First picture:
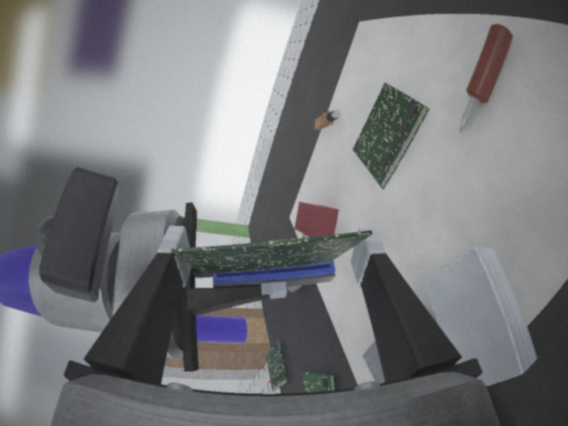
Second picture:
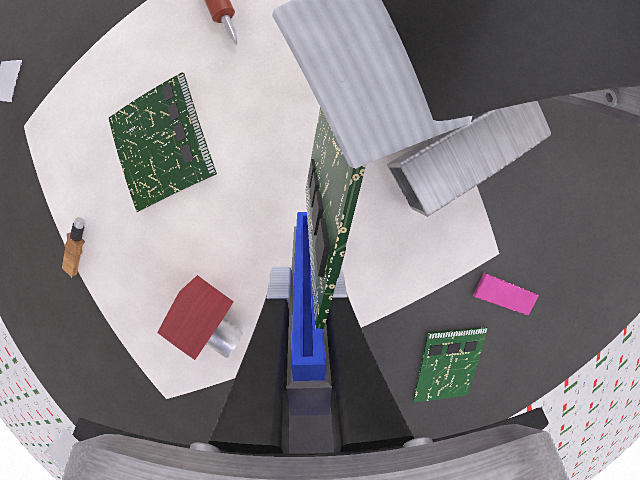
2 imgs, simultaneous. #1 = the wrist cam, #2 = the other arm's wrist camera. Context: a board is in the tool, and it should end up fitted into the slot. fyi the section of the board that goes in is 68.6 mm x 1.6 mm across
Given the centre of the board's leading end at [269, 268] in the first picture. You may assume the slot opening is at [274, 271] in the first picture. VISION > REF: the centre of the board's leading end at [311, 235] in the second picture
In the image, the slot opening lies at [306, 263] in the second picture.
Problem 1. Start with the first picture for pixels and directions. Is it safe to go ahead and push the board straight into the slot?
Not yet. Swing the board's tail end 9 degrees away from the viewer, pivoting on its leading end. Move the board 3.2 mm to the right and 1.9 mm away from the viewer. Then slide it straight in.
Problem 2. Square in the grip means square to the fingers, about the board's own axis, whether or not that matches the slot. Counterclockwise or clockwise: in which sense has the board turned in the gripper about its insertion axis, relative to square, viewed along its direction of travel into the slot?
Counterclockwise
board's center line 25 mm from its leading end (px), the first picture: [270, 261]
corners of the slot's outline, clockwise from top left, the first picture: [217, 273], [329, 263], [330, 267], [217, 276]
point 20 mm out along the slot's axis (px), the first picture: [275, 260]
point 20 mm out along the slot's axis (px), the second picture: [305, 203]
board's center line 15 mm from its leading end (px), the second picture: [320, 185]
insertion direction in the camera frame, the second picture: [-0.02, 0.87, 0.49]
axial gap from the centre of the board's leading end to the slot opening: 11.8 mm
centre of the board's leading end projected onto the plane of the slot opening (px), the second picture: [311, 270]
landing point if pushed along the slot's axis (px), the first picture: [268, 273]
